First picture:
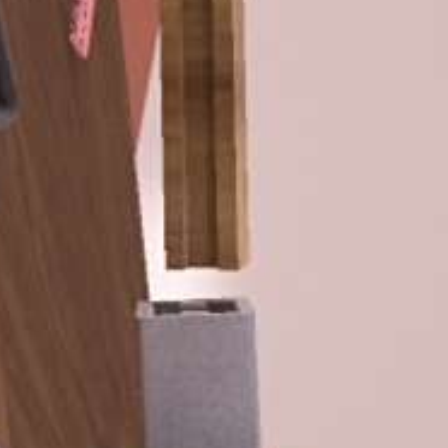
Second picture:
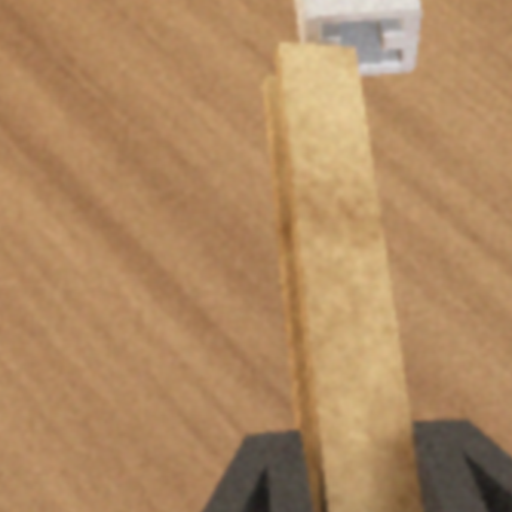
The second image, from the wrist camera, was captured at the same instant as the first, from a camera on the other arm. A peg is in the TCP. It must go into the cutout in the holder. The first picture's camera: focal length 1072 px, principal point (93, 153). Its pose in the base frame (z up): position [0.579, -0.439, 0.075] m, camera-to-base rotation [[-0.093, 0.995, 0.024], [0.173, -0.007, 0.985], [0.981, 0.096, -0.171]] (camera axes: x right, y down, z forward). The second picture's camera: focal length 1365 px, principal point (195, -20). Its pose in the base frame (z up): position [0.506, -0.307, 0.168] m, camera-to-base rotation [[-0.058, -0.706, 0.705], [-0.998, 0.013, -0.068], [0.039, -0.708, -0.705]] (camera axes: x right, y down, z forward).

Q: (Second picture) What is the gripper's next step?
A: Roll the peg 13 degrees counterclockwise, as seen from its rear end. Move the peg 5.4 mm right and 2.3 mm away from the camera. Then push it straight in.
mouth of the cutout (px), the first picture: (193, 307)
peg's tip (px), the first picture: (208, 266)
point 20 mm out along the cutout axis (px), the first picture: (184, 104)
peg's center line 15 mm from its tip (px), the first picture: (204, 122)
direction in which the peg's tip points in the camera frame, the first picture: [0.02, 1.00, 0.00]
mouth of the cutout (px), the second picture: (361, 45)
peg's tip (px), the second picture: (308, 67)
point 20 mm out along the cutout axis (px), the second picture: (388, 227)
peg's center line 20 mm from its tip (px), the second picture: (330, 254)
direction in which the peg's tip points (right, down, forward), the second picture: [-0.05, -0.78, 0.62]
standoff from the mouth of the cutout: 3.3 mm
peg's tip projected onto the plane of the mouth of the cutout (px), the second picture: (304, 39)
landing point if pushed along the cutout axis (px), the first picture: (209, 298)
